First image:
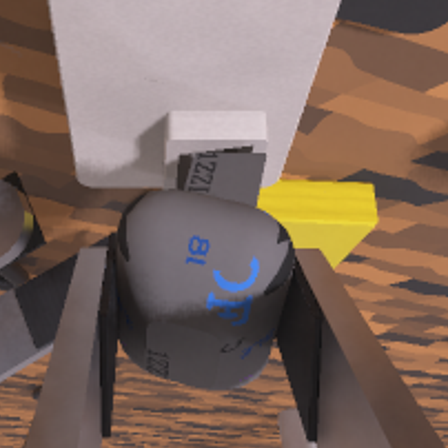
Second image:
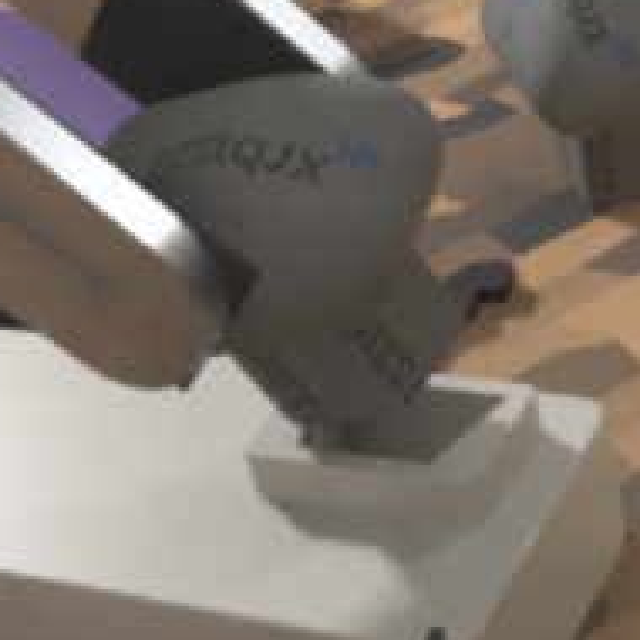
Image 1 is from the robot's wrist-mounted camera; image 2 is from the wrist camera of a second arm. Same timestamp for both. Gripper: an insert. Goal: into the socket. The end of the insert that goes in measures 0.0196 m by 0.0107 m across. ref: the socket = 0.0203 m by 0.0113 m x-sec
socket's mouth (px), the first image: (211, 173)
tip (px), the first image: (225, 185)
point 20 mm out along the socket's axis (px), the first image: (217, 292)
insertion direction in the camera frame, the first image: [0.03, -0.89, 0.46]
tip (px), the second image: (370, 377)
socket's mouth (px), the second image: (388, 419)
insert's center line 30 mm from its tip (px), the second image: (174, 146)
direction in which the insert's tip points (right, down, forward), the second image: [0.48, 0.61, 0.63]
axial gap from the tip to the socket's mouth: 3 mm
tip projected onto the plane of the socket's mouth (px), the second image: (377, 404)
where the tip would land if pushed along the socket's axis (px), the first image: (224, 167)
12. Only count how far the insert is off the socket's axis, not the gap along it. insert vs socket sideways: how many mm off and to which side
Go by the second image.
1 mm, left
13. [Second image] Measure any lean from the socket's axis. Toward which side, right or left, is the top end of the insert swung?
left
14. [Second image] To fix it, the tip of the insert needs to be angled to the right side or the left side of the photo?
It needs to be angled to the left side.
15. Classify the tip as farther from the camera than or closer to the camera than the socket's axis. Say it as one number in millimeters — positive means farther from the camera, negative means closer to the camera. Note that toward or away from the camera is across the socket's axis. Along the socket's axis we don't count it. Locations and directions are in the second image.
3
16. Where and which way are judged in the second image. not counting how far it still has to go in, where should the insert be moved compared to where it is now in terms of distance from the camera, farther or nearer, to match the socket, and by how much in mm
nearer, 3 mm
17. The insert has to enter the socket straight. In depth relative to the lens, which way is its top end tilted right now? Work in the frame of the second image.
Toward the lens
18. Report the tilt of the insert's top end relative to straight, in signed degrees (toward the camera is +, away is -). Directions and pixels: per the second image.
+3.7°
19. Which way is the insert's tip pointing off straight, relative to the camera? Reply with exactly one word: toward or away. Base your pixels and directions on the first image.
away
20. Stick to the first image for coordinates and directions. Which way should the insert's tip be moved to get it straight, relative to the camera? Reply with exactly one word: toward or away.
toward
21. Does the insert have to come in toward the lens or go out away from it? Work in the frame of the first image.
out
